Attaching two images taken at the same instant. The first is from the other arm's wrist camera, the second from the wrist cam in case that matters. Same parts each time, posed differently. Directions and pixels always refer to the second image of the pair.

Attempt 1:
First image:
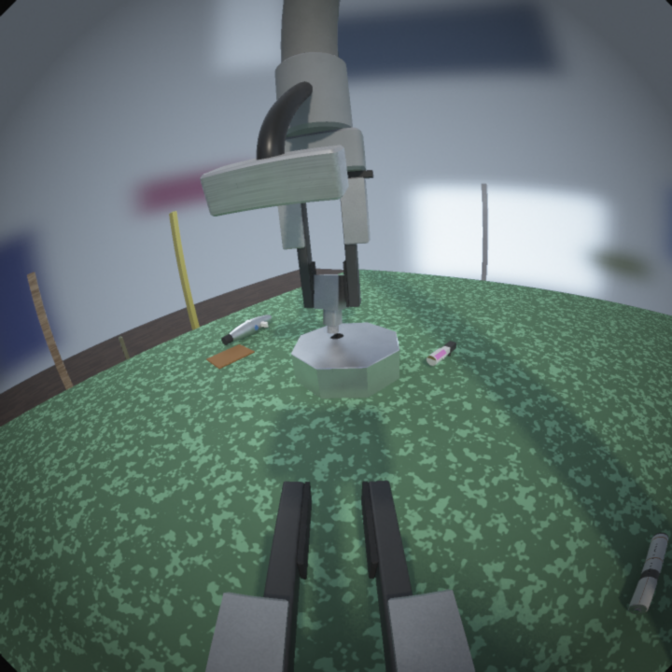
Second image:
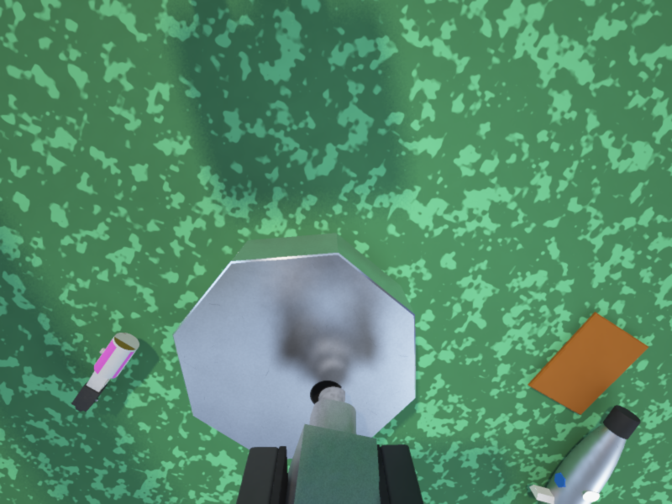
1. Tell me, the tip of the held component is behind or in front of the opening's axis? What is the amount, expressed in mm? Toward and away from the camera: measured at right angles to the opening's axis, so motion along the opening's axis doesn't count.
in front, 3.5 mm

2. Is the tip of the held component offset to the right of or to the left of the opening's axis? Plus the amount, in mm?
right, 2.6 mm

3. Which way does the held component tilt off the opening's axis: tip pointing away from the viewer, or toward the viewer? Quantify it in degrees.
toward, 11.0°
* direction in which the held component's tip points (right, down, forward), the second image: [0.04, -0.48, 0.88]

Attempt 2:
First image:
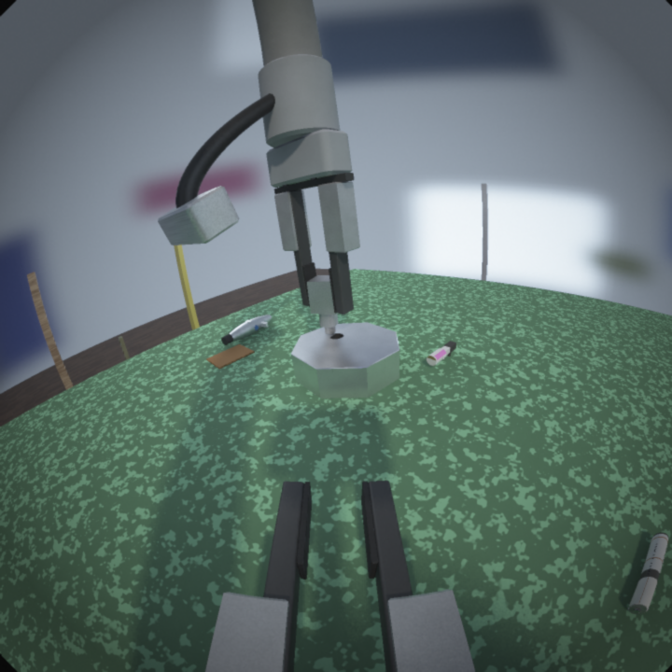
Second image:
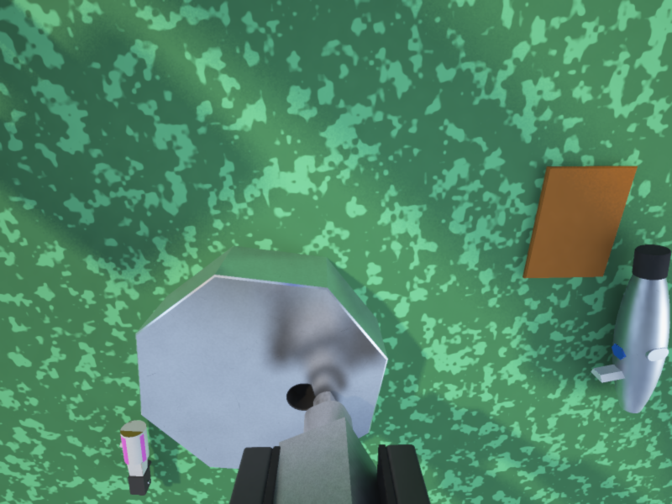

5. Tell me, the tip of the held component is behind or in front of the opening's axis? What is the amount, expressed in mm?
behind, 0.9 mm

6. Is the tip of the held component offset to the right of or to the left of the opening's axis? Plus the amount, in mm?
right, 9.2 mm

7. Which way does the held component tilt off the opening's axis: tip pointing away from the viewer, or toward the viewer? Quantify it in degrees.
0.0°
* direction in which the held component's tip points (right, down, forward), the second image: [-0.04, -0.37, 0.93]

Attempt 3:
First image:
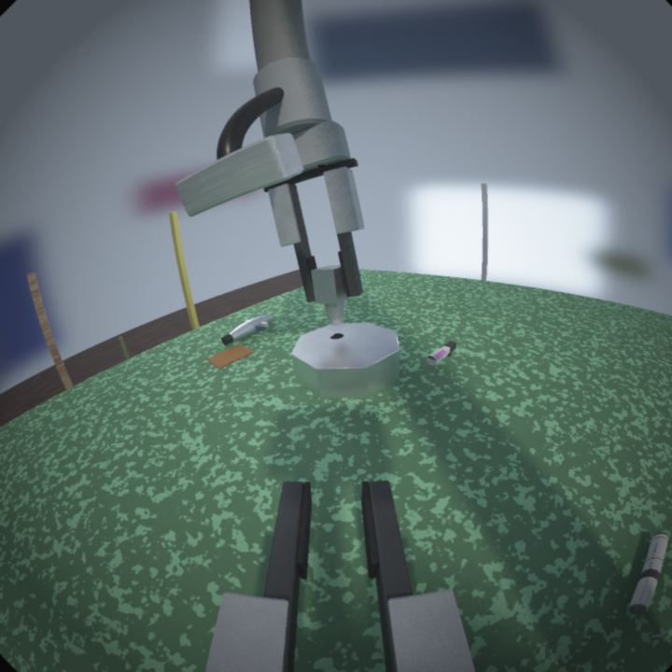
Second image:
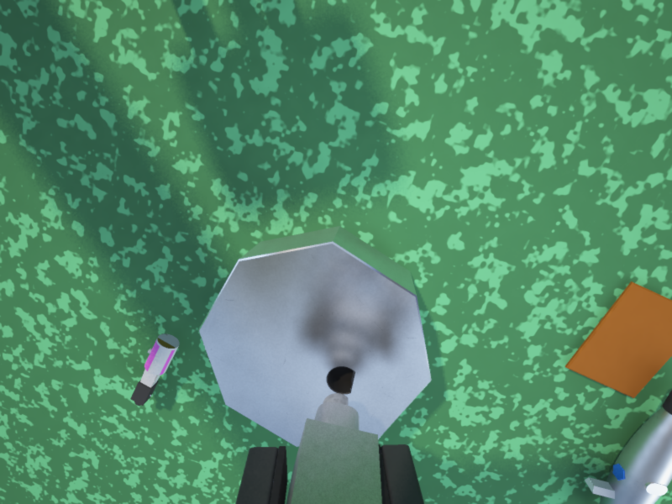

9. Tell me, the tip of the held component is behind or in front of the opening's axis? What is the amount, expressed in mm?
behind, 2.4 mm

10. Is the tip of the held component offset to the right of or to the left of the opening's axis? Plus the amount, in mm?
left, 0.7 mm

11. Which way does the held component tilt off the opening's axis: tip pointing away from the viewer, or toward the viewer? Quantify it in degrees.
toward, 2.5°
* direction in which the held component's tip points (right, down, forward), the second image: [0.06, -0.33, 0.94]
